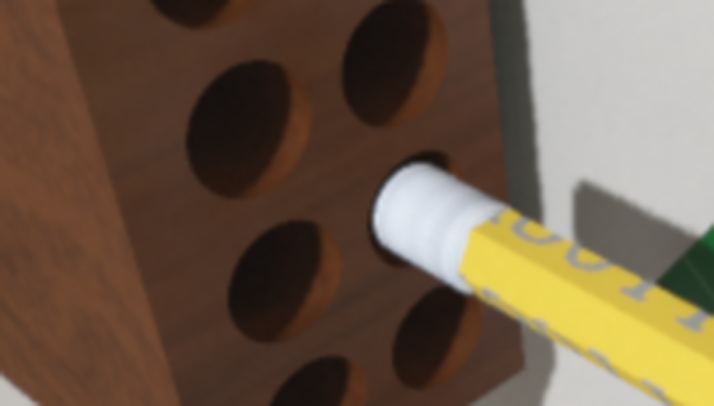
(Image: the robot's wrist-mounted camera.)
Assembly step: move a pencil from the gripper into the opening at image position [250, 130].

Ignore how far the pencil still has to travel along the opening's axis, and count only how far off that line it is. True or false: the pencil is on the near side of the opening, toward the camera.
False
